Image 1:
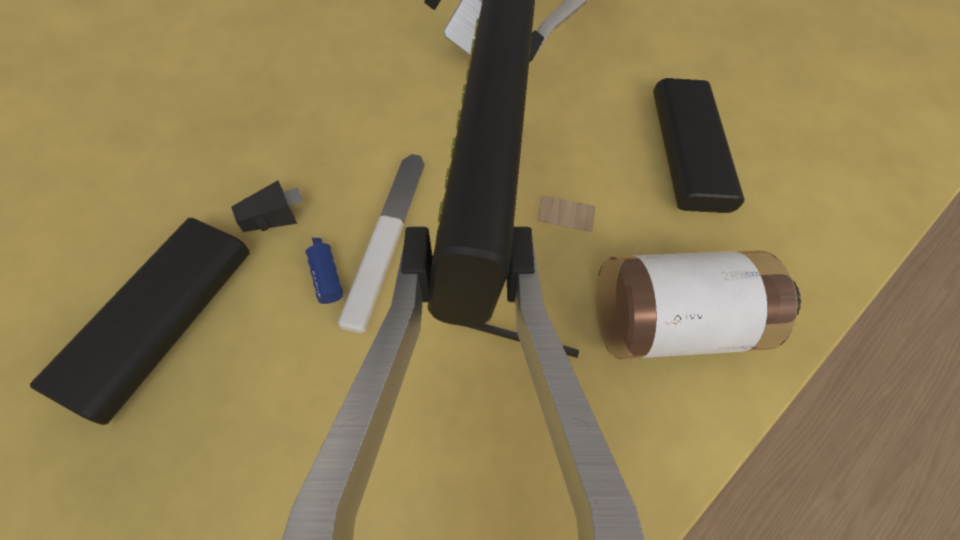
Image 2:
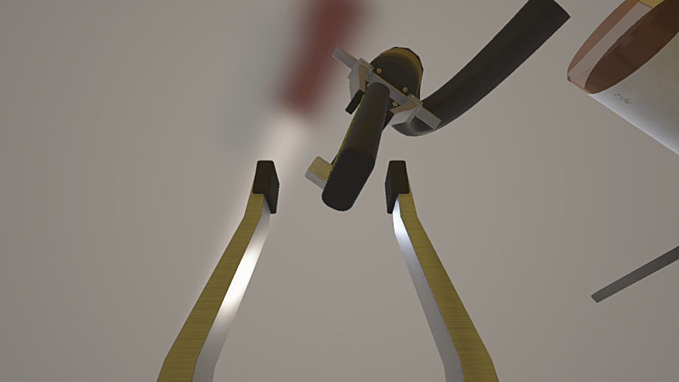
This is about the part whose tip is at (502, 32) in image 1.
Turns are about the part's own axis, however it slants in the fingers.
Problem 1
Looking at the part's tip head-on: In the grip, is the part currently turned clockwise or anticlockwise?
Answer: anticlockwise

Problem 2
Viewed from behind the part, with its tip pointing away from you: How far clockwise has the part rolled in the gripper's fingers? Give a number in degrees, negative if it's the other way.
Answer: 8

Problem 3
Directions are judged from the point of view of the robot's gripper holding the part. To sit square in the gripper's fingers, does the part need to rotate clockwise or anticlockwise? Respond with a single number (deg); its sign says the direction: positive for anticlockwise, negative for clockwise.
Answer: 8

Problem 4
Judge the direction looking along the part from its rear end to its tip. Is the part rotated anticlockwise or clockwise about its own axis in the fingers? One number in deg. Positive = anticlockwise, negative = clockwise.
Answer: -8

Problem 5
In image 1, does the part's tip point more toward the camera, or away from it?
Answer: away
